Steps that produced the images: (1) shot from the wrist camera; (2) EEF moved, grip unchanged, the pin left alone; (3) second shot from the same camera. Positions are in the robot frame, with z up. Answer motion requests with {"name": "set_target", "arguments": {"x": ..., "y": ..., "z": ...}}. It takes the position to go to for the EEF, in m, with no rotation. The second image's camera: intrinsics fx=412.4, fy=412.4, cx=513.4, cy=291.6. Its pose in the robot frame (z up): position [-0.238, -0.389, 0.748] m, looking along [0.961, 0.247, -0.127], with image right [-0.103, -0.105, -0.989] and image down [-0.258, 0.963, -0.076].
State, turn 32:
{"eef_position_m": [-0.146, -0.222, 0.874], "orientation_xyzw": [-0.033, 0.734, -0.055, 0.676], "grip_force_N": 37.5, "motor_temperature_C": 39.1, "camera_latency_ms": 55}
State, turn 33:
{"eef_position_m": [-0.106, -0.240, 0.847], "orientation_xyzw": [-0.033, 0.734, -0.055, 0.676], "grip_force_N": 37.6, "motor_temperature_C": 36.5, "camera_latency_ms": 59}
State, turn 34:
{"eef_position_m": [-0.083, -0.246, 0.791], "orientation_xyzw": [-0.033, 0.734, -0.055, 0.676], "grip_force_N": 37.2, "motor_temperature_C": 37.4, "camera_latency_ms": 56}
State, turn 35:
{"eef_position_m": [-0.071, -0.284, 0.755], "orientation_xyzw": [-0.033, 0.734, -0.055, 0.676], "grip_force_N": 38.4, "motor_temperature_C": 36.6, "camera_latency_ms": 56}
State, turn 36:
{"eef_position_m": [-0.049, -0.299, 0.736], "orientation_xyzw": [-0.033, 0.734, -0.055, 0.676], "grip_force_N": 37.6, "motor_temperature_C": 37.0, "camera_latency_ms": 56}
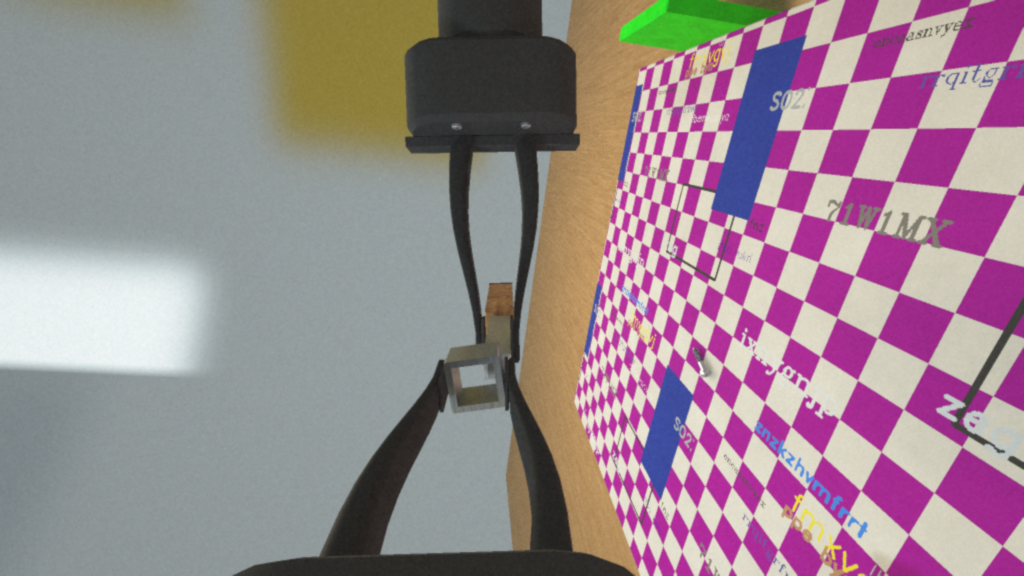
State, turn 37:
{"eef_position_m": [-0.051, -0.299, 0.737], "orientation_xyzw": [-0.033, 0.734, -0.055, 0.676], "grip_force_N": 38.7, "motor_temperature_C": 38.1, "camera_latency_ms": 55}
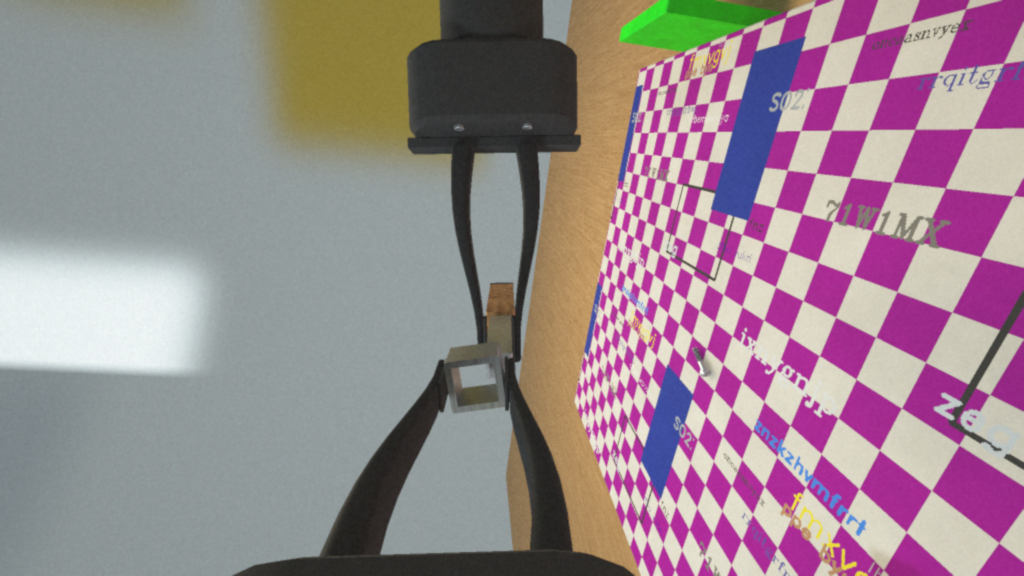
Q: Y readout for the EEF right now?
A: -0.299 m
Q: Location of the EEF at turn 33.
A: [-0.106, -0.240, 0.847]
